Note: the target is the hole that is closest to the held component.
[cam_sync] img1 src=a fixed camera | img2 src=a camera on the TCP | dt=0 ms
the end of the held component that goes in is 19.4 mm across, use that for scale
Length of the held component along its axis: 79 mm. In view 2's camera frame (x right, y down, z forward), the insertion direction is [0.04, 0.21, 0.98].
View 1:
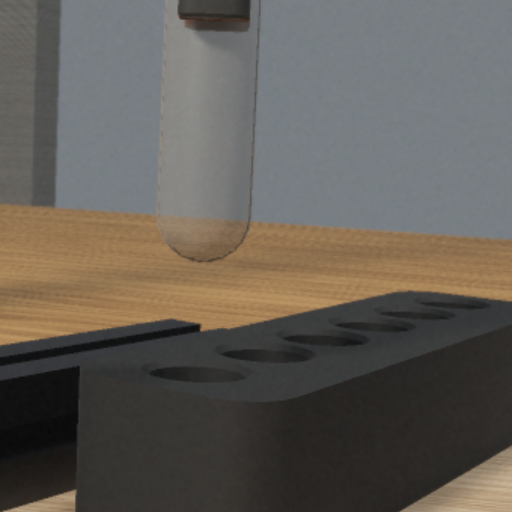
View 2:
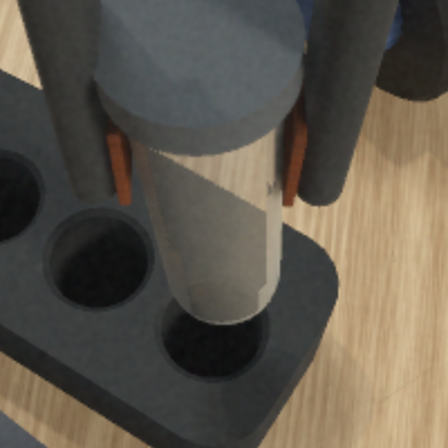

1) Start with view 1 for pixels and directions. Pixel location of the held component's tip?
[201, 261]
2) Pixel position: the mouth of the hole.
[197, 370]
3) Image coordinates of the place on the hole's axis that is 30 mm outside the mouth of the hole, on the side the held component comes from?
[203, 227]
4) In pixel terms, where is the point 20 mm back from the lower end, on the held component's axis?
[206, 163]
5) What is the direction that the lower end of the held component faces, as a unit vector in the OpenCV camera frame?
[-0.04, 1.00, 0.07]
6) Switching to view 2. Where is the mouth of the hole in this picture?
[212, 326]
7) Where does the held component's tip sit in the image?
[225, 287]
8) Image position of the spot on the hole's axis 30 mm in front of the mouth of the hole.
[213, 273]
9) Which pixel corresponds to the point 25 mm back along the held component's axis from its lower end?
[218, 232]
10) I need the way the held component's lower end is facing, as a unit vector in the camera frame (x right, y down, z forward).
[0.10, 0.21, 0.97]
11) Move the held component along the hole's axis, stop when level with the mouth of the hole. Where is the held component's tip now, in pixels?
[222, 326]
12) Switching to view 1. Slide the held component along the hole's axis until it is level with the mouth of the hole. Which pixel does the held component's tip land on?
[196, 372]
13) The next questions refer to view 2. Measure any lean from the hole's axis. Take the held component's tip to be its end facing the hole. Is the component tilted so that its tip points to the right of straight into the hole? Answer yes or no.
yes
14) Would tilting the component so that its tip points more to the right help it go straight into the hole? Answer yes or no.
no
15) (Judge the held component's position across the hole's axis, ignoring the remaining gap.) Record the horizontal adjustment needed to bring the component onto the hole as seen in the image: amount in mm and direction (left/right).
2 mm left
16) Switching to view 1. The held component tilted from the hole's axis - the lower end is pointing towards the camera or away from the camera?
towards
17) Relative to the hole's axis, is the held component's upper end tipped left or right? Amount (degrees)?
0°
